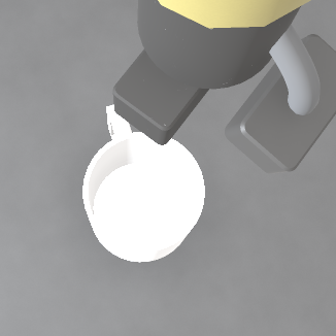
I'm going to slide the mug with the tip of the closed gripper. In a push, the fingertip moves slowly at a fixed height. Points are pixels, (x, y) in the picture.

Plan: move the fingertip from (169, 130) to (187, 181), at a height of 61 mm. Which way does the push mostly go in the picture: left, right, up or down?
down

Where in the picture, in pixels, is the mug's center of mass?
(139, 195)

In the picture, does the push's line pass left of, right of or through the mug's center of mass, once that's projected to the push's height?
Right of it

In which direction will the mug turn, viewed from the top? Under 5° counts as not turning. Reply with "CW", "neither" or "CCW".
CW
